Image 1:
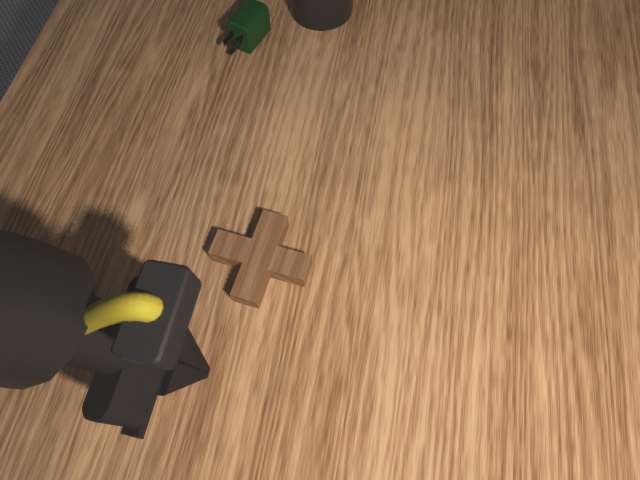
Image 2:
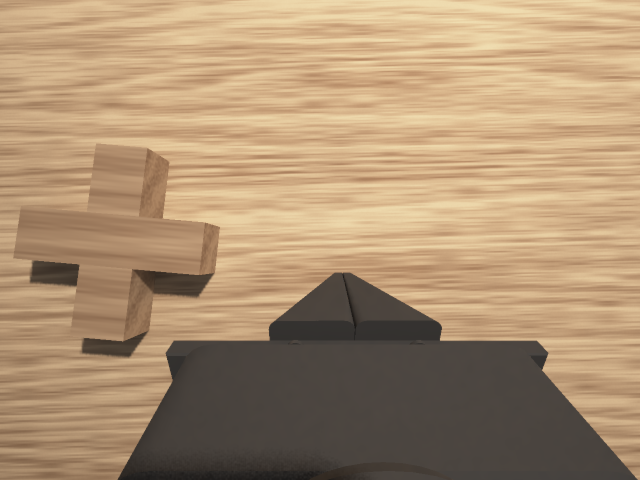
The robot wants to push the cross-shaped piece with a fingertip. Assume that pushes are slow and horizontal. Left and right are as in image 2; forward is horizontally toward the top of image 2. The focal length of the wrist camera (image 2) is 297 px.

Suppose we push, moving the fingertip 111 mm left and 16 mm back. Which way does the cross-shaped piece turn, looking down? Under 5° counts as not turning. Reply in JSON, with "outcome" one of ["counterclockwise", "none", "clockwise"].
{"outcome": "clockwise"}

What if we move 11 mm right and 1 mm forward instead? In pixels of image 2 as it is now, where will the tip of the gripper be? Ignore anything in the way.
(365, 275)
